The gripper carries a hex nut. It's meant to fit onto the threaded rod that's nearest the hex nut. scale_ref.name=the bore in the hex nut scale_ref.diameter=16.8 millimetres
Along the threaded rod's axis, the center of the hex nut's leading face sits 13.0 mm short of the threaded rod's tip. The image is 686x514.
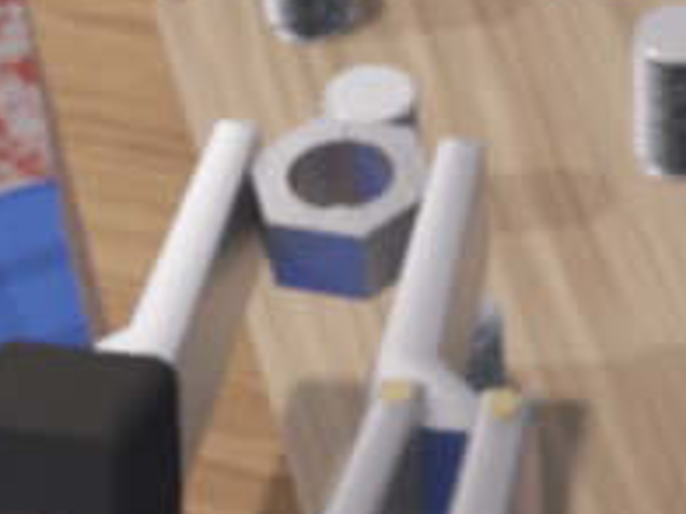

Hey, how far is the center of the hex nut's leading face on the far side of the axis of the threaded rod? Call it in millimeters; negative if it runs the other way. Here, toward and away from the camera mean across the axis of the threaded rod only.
5.0
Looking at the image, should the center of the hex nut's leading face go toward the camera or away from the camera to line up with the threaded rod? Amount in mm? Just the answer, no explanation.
Toward, 5.0 mm
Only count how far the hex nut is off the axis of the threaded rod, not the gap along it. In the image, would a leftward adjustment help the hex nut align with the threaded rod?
No
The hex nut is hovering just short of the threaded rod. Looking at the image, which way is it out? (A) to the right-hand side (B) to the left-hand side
B
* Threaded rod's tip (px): (452, 316)
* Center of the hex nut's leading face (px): (347, 241)
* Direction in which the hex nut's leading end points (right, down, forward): [0.09, 0.73, 0.68]
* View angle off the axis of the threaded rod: 47°
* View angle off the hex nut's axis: 49°
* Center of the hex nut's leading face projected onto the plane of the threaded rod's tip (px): (353, 303)
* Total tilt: 0°
